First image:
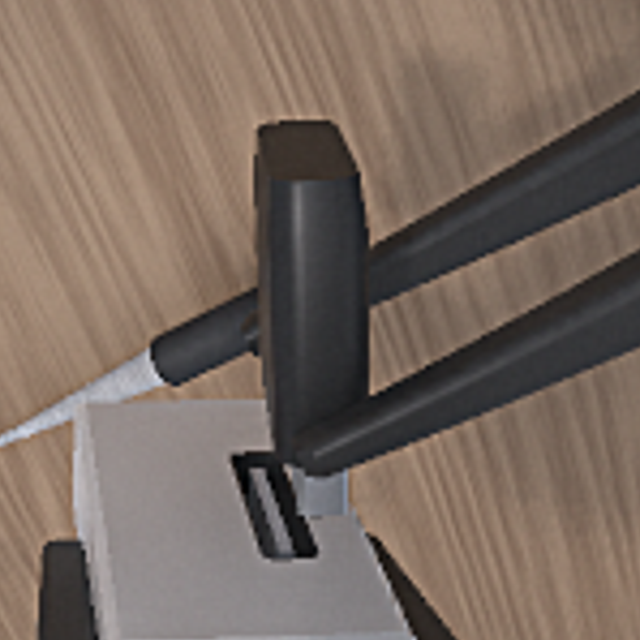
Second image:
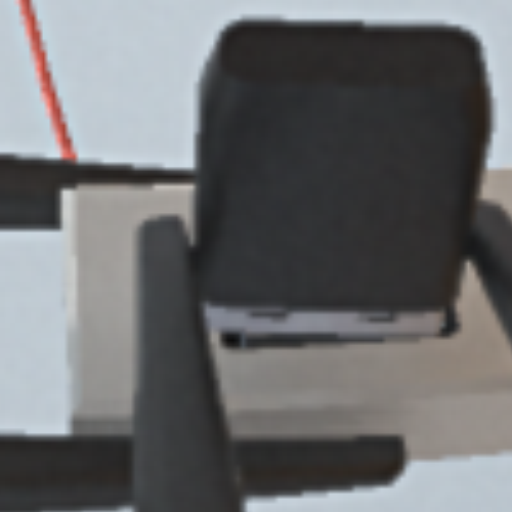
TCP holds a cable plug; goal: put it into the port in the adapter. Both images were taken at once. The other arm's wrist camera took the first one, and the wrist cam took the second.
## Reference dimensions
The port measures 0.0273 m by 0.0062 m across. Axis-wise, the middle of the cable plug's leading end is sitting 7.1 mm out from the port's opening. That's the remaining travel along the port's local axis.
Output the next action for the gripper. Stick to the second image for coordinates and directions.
Swing the cable plug's rear end 6° toward the viewer, pivoting on its leading end. Roll it 6° anticlockwise, as seen from its rear end. Move the cable plug 2.2 mm to the right and 4.7 mm away from the viewer. Then push it straight in.
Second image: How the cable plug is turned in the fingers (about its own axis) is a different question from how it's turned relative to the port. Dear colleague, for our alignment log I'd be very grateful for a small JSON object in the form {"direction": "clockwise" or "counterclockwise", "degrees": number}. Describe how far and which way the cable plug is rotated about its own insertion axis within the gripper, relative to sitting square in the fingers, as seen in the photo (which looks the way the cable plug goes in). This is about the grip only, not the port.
{"direction": "clockwise", "degrees": 6}
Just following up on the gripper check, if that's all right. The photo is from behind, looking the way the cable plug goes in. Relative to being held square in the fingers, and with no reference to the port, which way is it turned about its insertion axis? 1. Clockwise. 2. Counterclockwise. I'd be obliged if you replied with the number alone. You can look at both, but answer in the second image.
1
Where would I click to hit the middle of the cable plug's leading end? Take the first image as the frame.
(313, 462)
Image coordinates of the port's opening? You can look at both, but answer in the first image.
(271, 502)
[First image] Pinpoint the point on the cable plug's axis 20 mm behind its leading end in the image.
(310, 306)
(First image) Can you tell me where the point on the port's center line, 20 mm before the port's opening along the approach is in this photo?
(284, 352)
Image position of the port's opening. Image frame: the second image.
(338, 320)
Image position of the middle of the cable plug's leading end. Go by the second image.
(319, 315)
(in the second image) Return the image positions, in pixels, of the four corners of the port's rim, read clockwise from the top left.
(218, 304), (449, 290), (458, 334), (223, 348)
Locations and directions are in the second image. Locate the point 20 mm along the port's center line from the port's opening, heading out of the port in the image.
(357, 214)
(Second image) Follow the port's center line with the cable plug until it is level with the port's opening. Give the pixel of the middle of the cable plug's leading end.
(313, 350)
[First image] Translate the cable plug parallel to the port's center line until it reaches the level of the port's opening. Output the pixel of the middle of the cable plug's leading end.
(308, 514)
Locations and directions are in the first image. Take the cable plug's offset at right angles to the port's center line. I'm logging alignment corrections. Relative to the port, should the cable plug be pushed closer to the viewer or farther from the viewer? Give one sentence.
It should be pushed farther from the viewer.
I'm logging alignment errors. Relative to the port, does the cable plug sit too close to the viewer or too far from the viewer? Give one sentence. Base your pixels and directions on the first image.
It sits too close to the viewer.
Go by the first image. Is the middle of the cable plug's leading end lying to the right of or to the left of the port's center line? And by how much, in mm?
4.7 mm right
